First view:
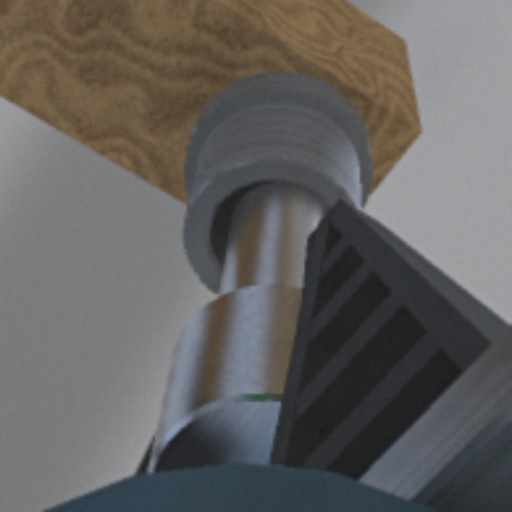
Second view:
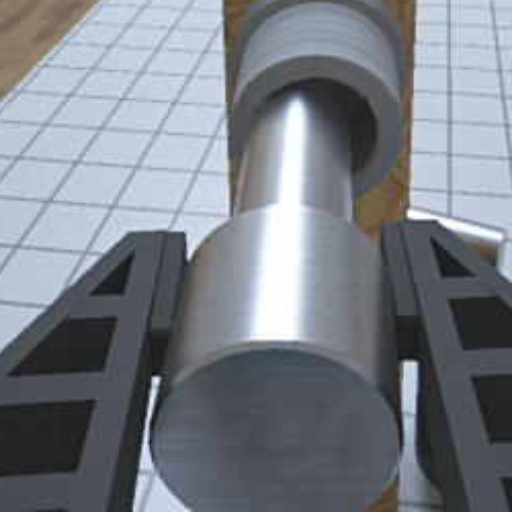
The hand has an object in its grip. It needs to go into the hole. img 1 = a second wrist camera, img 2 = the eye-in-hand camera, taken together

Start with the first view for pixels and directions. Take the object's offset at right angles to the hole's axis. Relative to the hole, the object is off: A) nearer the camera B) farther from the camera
A
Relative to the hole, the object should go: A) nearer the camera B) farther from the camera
B
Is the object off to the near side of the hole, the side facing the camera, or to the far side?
near
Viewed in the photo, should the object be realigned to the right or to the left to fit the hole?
Left
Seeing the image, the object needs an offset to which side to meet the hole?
The left
